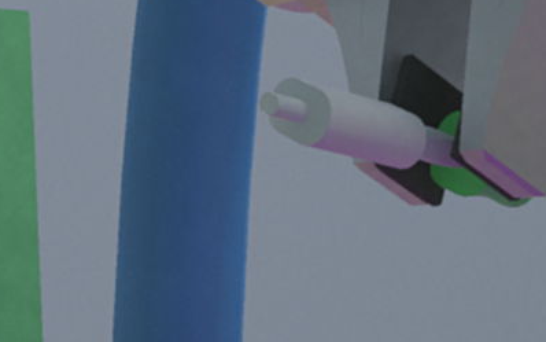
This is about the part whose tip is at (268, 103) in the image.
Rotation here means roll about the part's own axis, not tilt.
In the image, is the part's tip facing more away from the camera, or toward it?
toward
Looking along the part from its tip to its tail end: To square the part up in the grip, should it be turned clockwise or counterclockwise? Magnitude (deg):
counterclockwise, 26 degrees
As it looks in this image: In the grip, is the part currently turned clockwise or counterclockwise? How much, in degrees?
clockwise, 26 degrees
